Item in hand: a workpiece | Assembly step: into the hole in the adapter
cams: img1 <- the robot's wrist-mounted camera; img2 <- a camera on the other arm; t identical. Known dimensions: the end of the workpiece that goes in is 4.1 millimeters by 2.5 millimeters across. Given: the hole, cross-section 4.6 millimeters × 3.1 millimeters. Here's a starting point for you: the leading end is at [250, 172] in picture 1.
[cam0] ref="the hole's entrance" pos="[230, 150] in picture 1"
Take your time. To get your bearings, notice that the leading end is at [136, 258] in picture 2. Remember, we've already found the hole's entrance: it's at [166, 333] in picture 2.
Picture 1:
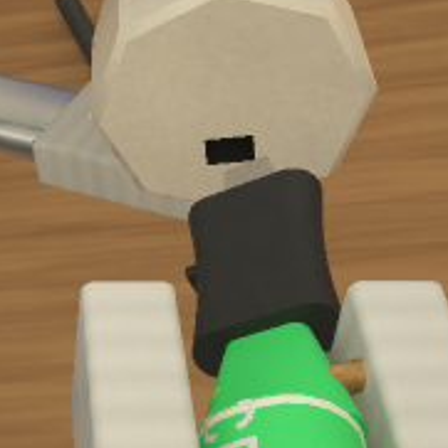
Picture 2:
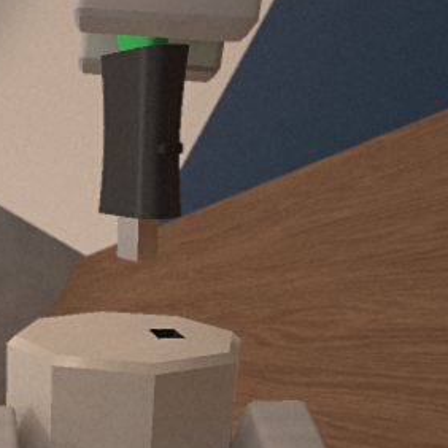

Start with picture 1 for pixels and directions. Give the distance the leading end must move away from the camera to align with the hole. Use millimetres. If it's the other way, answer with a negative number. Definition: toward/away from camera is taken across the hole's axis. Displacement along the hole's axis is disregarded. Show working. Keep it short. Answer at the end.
Picture 1: leading end at [250, 172], hole at [230, 150]
Picture 2: leading end at [136, 258], hole at [166, 333]
Let g be the gap along the axis, d the offset away from picture 1's camera, and s the offset to the right in picture 1
s ≈ 1.6 mm
In picture 1 it looks 2.2 mm out along the axis: 0.59 g + 0.8 d - 0.01 s = 2.2
In picture 2 it looks 8.2 mm out along the axis: 0.97 g + 0.08 d + 0.21 s = 8.2
Solving: g = 8.4 mm, d = -3.4 mm
Answer: 3.4
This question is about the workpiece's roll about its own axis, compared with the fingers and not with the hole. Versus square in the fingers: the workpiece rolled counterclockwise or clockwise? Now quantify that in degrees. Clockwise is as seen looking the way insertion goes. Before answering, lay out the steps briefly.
Across its leading end, its midline runs from [229, 180] to [272, 164]
Square in the fingers, that would run from [227, 171] to [274, 174]
So it's rolled about 30° counterclockwise
Answer: counterclockwise, 30°
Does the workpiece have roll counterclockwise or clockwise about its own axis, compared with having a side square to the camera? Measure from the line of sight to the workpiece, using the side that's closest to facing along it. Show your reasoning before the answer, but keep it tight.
Across its leading end, its midline runs from [229, 180] to [272, 164]
Square to the camera, that would run from [227, 175] to [274, 170]
So it's rolled about 18° counterclockwise
Answer: counterclockwise
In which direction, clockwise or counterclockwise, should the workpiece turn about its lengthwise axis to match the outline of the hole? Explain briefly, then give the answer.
Across its leading end, its midline runs from [229, 180] to [272, 164]
Matched to the hole, that would run from [227, 174] to [274, 171]
So it's rolled about 20° counterclockwise
Answer: clockwise
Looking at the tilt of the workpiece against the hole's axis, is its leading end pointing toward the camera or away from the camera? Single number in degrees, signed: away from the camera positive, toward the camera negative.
2
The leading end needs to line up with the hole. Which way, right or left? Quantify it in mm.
left, 1.6 mm
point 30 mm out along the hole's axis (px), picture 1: [259, 383]
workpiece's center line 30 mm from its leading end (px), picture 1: [277, 432]
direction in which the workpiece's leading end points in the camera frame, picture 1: [0.13, -0.60, 0.79]
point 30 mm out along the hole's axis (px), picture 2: [184, 46]
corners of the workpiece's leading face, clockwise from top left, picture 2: [117, 256], [135, 254], [156, 259], [137, 261]
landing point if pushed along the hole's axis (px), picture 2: [132, 331]
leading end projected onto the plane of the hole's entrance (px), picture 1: [242, 119]
